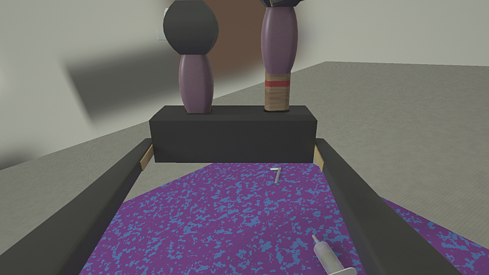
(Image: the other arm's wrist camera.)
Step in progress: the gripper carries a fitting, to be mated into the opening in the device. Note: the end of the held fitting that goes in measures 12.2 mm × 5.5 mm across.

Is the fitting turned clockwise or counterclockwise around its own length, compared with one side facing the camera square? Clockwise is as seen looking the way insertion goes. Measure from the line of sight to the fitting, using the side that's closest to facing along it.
counterclockwise
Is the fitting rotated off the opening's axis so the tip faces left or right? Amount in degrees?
right, 1°
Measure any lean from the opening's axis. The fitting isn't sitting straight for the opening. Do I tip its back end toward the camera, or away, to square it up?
Away
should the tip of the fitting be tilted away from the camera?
no
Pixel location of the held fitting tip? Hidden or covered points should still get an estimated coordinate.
(276, 108)
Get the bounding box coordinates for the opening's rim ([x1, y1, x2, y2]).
[263, 109, 289, 112]
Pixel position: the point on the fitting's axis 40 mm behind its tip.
(279, 22)
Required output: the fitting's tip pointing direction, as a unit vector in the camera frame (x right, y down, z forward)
[0.02, 0.90, 0.44]
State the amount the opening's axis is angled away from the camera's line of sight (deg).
74°
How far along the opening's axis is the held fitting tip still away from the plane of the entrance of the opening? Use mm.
1.0 mm
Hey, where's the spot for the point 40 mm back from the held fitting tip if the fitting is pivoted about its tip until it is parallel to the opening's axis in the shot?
(280, 22)
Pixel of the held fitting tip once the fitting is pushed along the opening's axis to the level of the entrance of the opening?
(276, 110)
